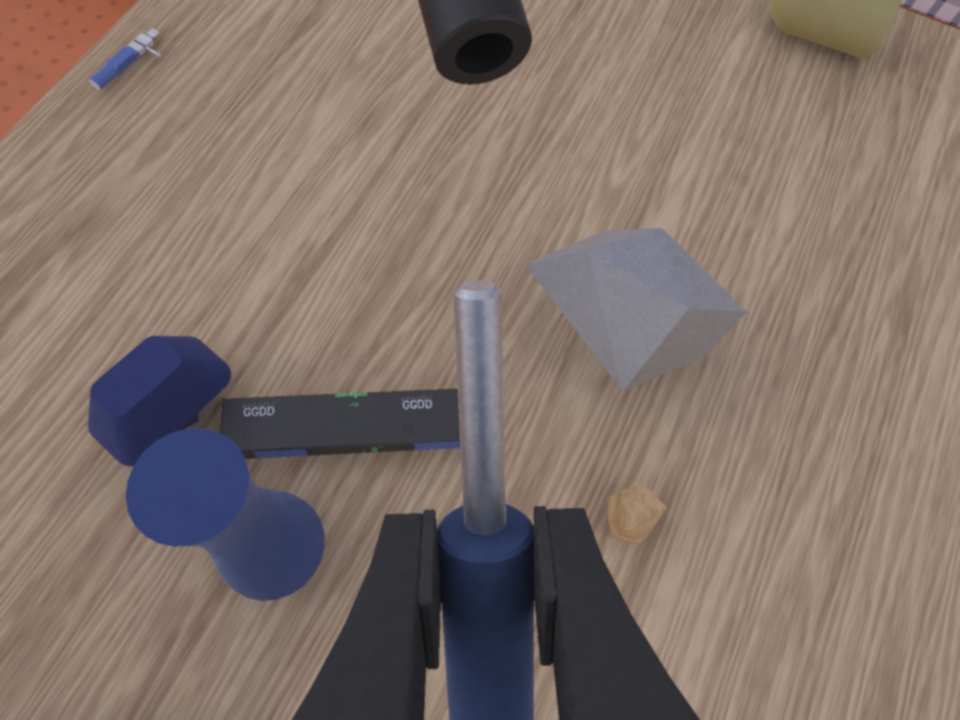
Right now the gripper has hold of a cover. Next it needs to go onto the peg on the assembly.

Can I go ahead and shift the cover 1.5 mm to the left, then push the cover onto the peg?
No. Swing the cover's tail end 12° to the right and 37° toward the viewer, pivoting on its leading end. Then make that move, and slide it straight on.
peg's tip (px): [477, 285]
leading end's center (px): [484, 54]
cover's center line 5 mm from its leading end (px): [472, 13]
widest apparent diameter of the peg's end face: 35 px
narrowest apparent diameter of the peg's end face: 11 px
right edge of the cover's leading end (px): [532, 43]
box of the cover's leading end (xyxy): [435, 17, 532, 86]
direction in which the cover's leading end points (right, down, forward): [0.24, 0.94, -0.23]
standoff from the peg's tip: 24.7 mm
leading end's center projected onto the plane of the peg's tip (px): [490, 285]
